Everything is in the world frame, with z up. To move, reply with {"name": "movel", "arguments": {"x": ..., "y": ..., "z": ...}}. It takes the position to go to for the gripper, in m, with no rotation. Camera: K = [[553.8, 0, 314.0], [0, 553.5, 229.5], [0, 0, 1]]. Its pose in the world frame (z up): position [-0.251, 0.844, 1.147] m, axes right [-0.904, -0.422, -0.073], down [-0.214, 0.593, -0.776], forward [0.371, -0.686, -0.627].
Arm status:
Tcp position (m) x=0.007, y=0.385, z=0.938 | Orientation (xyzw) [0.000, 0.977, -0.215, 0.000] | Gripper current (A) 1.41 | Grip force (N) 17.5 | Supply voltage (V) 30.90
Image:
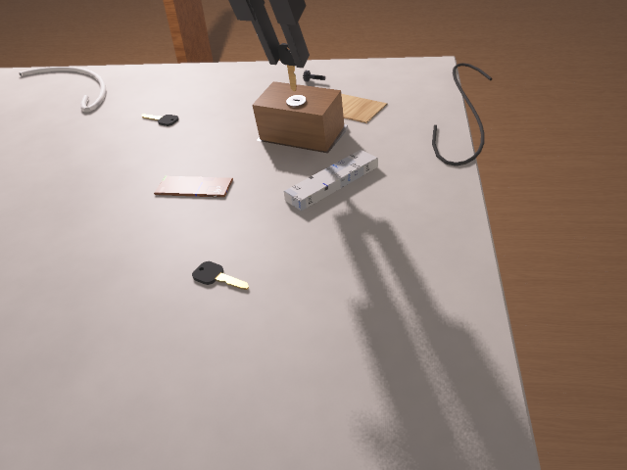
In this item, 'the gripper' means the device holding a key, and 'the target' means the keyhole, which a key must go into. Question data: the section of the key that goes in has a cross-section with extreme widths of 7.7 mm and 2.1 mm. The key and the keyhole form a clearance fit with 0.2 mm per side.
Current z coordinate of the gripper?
0.938
